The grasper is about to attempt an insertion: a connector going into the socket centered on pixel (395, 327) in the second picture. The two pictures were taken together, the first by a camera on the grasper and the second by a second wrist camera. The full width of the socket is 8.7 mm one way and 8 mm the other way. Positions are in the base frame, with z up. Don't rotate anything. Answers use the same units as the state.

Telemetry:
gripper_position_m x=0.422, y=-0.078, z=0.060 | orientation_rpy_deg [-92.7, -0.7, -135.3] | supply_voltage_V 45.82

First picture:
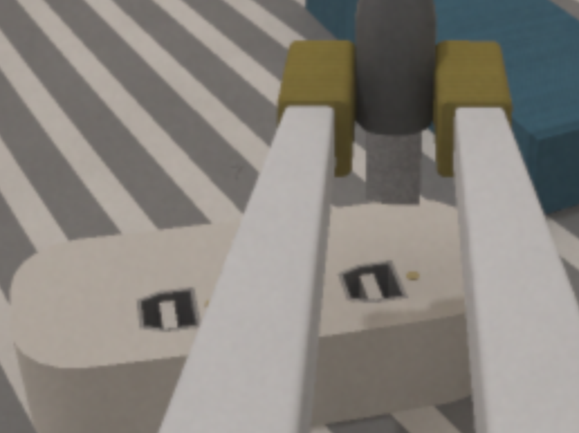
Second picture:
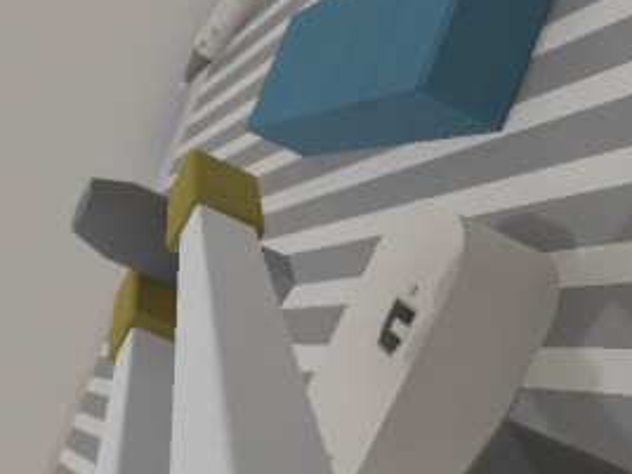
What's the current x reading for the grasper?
0.422

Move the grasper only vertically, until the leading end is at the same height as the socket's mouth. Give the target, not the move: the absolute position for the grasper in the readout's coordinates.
x=0.422, y=-0.078, z=0.035
